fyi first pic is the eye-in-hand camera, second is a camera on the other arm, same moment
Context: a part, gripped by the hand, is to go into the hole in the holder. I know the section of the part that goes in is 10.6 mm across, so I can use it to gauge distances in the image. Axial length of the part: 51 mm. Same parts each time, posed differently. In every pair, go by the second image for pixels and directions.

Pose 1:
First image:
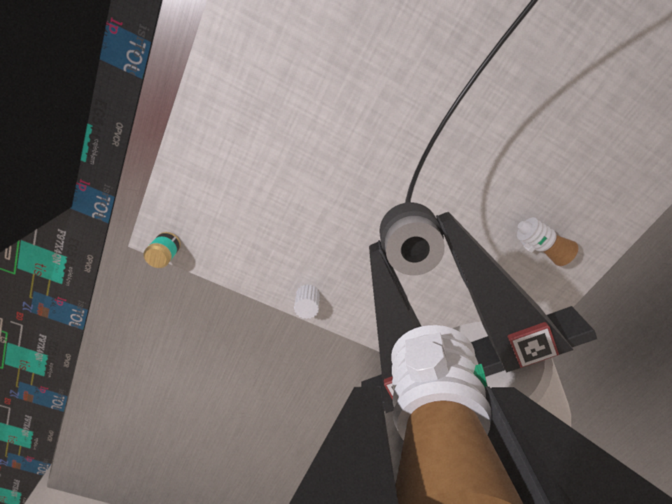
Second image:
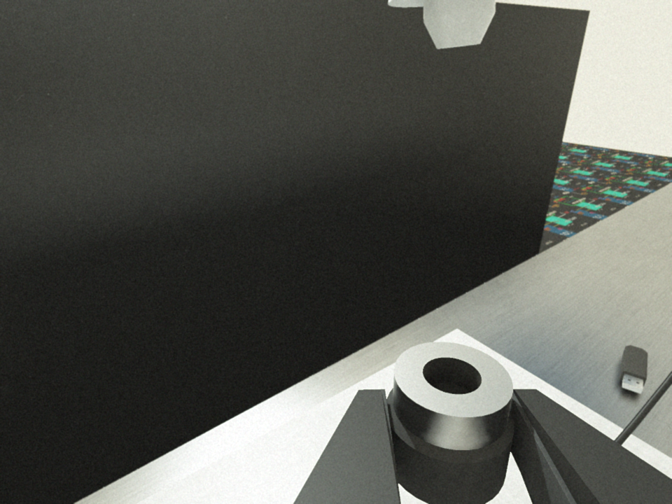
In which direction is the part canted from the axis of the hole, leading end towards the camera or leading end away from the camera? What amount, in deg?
away, 3°

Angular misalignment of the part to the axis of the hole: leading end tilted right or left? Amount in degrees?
right, 4°

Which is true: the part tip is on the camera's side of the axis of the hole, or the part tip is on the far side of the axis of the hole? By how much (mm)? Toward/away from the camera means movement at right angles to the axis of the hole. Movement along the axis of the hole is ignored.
far side, 0.8 mm

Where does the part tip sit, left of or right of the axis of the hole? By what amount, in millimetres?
left, 4.3 mm

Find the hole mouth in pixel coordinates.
(451, 374)

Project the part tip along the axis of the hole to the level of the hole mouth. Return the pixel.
(431, 368)

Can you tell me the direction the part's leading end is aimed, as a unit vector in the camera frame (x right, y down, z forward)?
[0.10, 0.91, 0.40]

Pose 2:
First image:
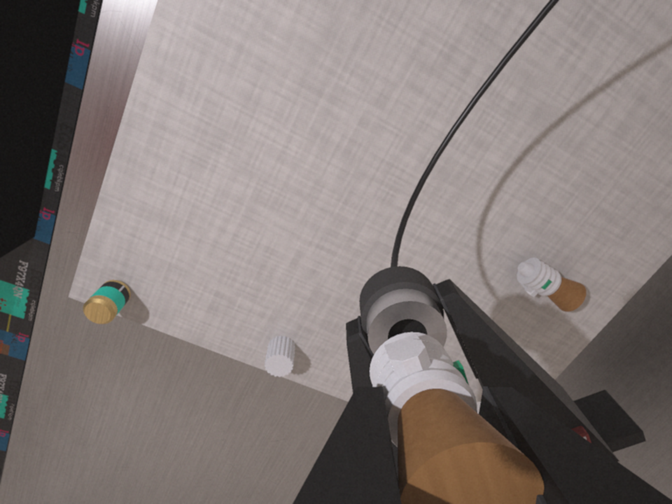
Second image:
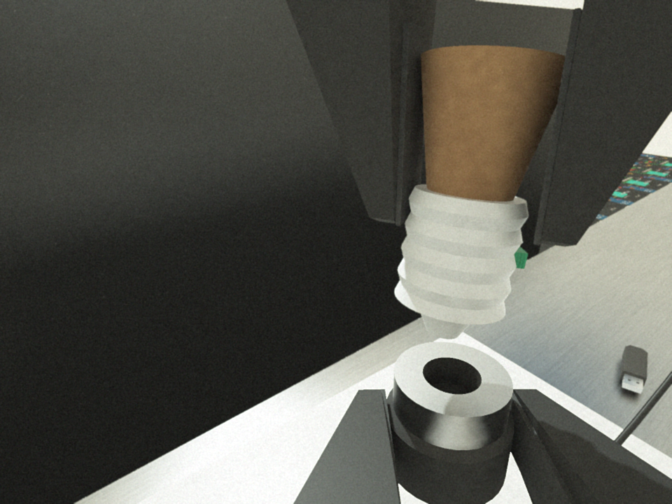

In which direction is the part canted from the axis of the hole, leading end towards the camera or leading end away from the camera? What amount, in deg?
towards, 7°

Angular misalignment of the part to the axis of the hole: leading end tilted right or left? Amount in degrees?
left, 5°

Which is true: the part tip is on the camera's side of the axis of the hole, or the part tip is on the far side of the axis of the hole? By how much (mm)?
far side, 0.2 mm

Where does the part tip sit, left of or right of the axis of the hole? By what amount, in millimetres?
left, 2.7 mm

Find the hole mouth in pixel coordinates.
(451, 374)

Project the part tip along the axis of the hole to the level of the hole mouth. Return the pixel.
(438, 371)

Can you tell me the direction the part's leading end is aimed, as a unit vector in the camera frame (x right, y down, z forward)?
[-0.10, 0.95, 0.29]

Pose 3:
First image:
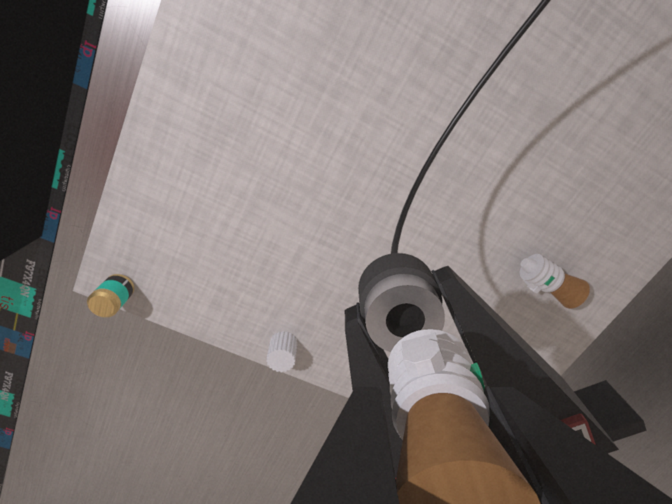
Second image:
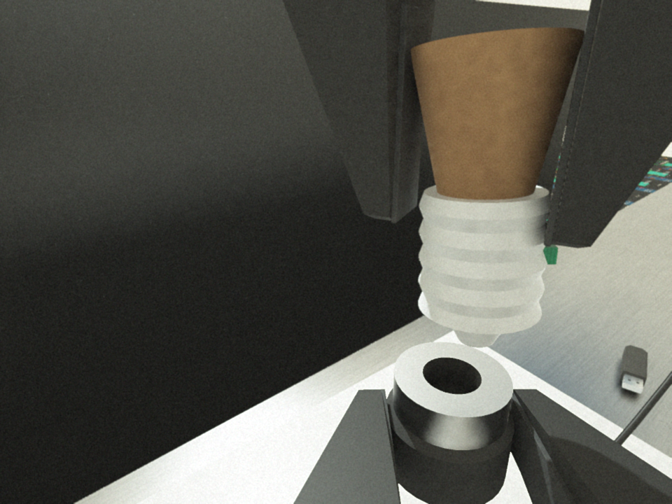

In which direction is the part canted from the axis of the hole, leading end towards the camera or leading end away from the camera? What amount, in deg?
towards, 3°

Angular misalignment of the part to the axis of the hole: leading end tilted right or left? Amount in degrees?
right, 3°

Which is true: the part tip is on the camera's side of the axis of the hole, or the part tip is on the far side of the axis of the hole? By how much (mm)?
camera's side, 3.2 mm

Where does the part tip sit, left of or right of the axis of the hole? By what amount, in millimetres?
right, 3.7 mm

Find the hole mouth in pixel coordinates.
(451, 374)

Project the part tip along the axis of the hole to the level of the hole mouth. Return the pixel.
(469, 388)

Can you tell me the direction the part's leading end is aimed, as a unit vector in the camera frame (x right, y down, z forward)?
[0.05, 0.95, 0.31]

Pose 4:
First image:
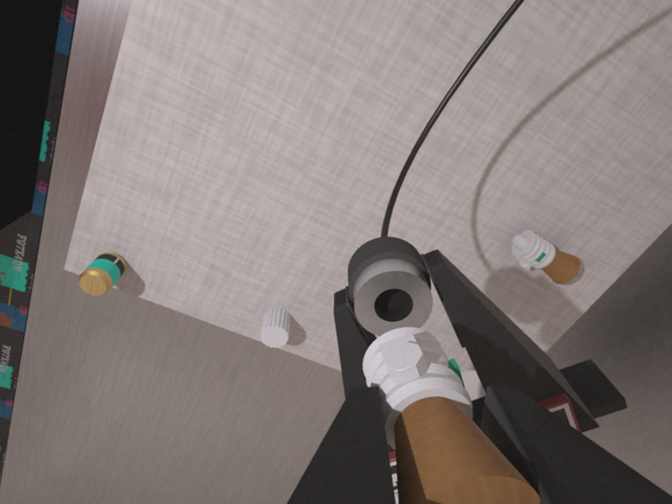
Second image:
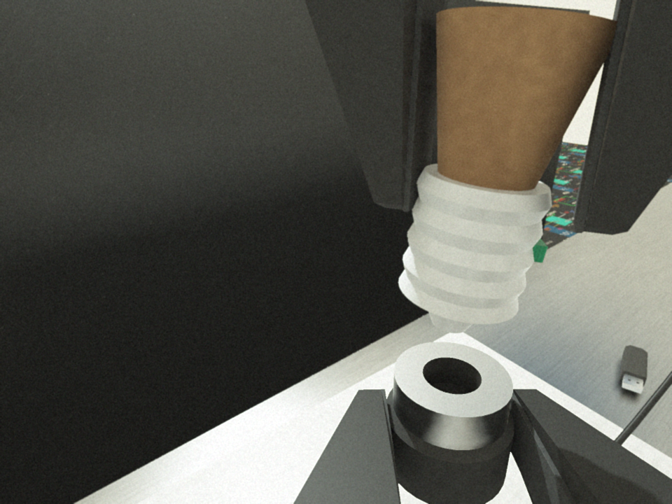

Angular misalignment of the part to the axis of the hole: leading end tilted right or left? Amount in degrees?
left, 7°

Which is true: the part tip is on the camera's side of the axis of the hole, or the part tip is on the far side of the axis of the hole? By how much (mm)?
camera's side, 3.7 mm

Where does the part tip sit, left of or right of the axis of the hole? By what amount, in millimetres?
left, 1.5 mm

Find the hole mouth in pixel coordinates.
(451, 374)

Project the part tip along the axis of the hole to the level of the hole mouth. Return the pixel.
(443, 384)

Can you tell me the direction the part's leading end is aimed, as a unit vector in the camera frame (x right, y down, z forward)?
[-0.10, 0.91, 0.40]

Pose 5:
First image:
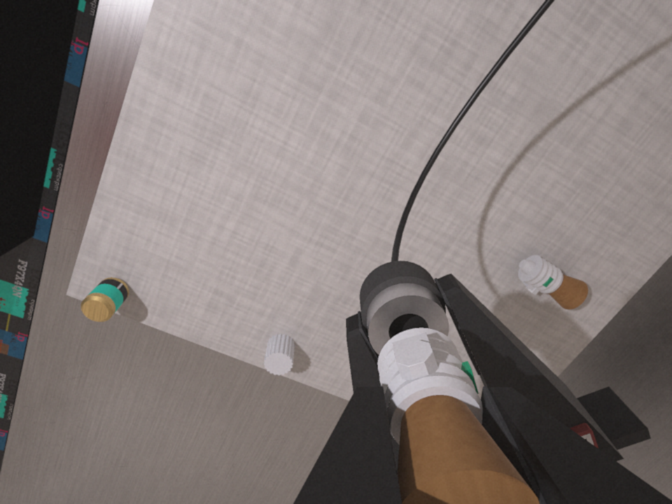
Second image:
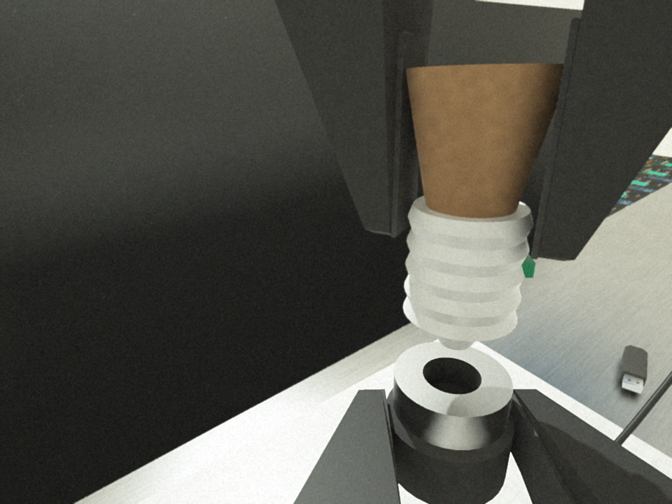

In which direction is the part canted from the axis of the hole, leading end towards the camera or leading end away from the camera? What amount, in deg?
0°

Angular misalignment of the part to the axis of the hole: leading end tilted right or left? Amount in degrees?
0°

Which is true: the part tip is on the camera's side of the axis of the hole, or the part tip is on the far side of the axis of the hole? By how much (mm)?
0.0 mm

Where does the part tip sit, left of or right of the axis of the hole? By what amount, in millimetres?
0.0 mm

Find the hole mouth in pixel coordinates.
(451, 374)

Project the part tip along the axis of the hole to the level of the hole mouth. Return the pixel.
(451, 374)

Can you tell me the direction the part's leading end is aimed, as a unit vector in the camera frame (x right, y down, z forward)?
[0.01, 0.93, 0.37]
